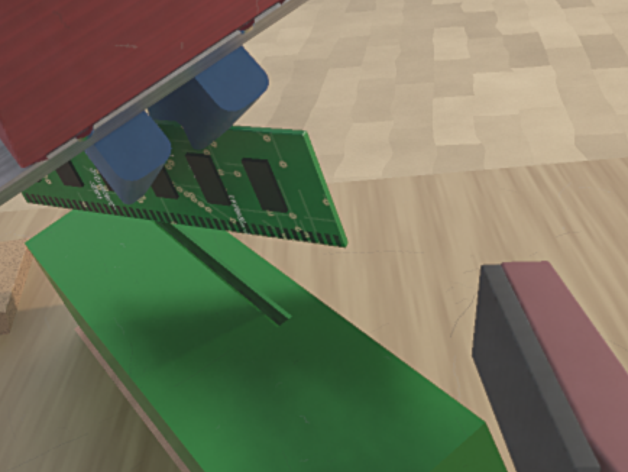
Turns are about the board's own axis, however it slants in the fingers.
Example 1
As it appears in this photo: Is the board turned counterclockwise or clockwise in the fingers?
counterclockwise
